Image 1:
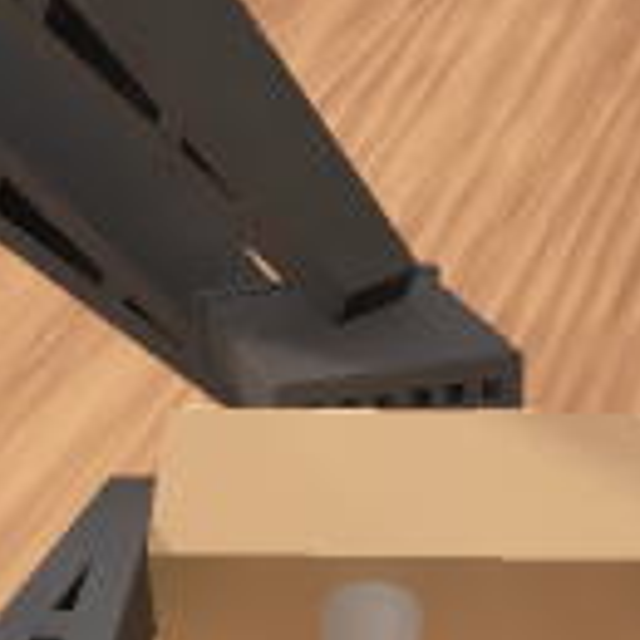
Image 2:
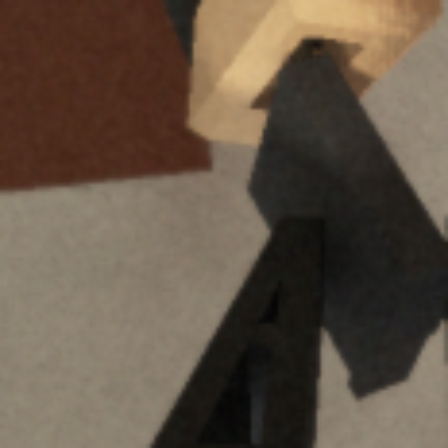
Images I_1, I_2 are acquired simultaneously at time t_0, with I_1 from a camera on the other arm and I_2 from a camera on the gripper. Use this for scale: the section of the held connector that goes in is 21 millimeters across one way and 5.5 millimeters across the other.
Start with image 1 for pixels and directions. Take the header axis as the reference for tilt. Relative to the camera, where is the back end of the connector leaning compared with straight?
Away from the camera
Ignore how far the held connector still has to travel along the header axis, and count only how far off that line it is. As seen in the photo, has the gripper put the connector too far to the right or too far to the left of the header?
It has put it too far to the right.
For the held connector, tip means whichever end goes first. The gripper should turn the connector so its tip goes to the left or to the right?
So the tip goes to the left.
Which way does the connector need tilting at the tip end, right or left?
Left
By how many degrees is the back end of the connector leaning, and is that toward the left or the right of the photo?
18.3°, toward the left.
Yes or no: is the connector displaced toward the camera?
Yes
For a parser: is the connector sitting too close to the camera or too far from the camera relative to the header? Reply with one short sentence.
It is too close to the camera.
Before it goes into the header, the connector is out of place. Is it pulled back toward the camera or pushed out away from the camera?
Pulled back
